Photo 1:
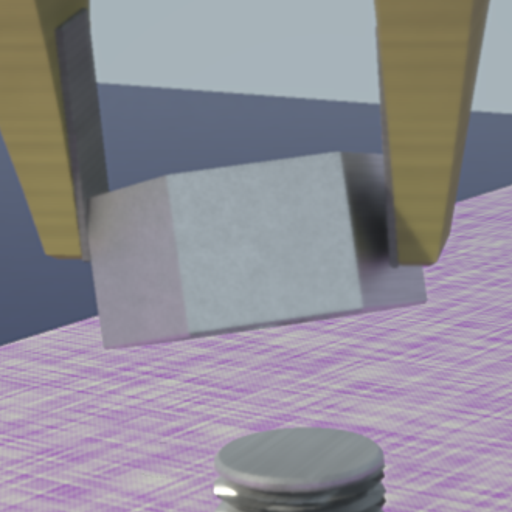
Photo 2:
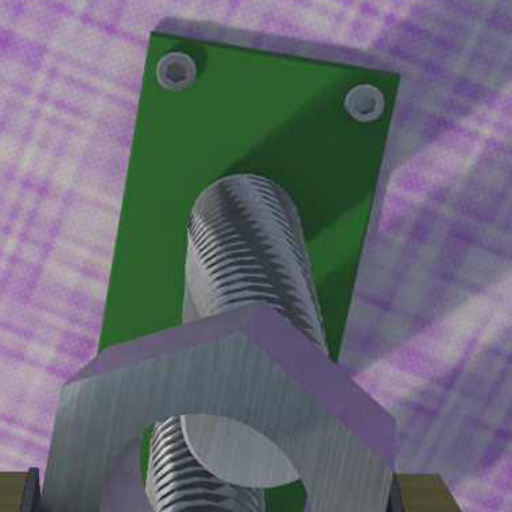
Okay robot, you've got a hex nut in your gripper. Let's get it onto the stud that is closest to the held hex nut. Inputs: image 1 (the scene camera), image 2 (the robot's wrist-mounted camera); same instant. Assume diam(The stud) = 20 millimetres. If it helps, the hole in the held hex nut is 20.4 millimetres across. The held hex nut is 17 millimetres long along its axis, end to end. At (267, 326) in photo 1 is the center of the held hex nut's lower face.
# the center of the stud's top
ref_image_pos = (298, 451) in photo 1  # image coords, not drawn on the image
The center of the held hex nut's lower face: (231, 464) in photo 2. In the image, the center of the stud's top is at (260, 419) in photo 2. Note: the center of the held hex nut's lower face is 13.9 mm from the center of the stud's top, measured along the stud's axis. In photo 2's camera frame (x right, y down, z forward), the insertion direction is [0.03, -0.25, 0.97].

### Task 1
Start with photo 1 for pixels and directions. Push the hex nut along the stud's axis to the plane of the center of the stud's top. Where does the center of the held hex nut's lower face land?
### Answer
(272, 444)

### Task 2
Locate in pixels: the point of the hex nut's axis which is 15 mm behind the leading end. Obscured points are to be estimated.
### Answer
(248, 195)

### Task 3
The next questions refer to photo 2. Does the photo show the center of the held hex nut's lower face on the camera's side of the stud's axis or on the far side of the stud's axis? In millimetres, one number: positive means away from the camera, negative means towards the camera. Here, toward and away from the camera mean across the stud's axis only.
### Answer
-2.6

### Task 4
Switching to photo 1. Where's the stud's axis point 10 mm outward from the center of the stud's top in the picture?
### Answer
(295, 366)

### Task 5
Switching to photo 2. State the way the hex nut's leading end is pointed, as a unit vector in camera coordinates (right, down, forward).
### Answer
[0.20, -0.02, 0.98]

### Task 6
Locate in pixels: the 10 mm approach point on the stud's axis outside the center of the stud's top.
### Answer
(264, 464)

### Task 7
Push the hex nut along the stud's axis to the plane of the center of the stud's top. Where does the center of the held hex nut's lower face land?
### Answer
(229, 401)

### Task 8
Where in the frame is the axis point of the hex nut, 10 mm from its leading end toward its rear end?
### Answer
(216, 496)

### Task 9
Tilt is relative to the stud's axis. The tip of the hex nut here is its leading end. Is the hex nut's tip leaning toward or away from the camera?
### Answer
It's leaning away from the camera.

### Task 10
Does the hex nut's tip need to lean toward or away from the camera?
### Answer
It needs to lean toward the camera.

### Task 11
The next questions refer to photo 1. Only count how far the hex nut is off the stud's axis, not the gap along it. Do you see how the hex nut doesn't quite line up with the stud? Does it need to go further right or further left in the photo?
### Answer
It needs to go further right.

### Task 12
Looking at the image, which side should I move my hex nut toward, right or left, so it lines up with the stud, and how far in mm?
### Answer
Right, 3.0 mm
